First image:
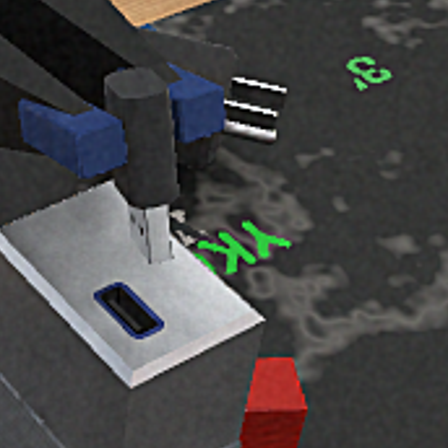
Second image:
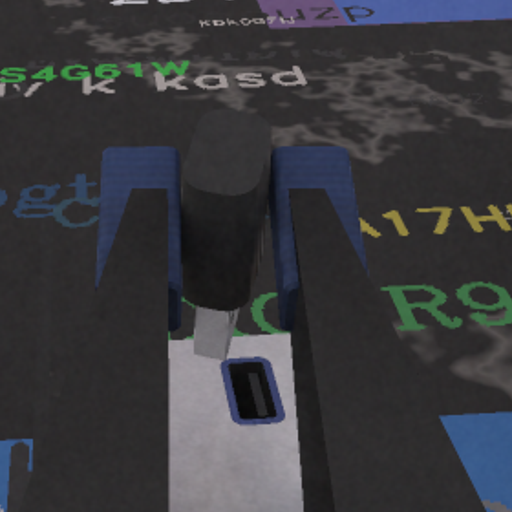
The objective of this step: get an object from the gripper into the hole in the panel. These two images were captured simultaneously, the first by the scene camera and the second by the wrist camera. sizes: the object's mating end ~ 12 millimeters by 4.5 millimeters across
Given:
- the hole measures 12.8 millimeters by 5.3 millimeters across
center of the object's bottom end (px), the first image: (151, 248)
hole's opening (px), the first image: (128, 310)
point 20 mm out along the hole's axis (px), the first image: (137, 233)
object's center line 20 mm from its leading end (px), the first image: (142, 151)
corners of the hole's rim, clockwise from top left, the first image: (97, 295), (119, 285), (160, 325), (137, 335)
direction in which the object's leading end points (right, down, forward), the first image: [0.14, 0.86, 0.50]
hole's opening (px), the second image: (251, 389)
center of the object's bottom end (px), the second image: (218, 324)
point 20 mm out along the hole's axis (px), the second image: (254, 272)
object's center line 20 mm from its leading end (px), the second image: (224, 226)
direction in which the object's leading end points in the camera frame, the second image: [0.01, 0.72, 0.69]
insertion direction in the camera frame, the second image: [0.02, 0.89, 0.45]
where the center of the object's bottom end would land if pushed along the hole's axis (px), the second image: (218, 397)
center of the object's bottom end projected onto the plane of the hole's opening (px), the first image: (145, 296)
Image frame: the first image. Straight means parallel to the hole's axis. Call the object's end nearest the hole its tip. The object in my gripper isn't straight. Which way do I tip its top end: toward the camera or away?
Toward the camera.
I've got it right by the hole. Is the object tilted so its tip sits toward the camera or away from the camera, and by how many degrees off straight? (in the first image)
Tip toward the camera, 13.6°
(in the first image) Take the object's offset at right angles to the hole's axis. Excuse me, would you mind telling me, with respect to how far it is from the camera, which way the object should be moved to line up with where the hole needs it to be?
Nearer the camera
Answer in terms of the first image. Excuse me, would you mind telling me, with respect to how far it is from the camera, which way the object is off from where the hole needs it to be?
Too far from the camera
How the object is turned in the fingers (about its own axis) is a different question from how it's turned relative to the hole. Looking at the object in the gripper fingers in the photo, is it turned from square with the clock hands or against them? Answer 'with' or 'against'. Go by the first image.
with
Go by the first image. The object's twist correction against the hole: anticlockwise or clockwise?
The twist correction is anticlockwise.
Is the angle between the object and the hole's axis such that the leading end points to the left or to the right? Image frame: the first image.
right
